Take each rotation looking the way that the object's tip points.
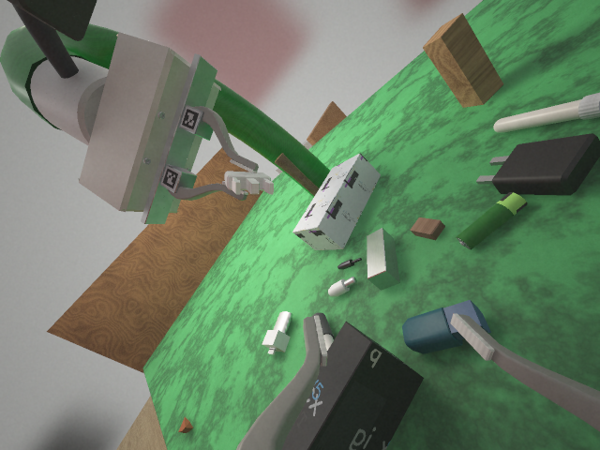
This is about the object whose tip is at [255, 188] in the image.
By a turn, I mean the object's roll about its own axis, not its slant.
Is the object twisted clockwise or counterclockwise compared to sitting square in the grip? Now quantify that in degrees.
Clockwise, 21 deg
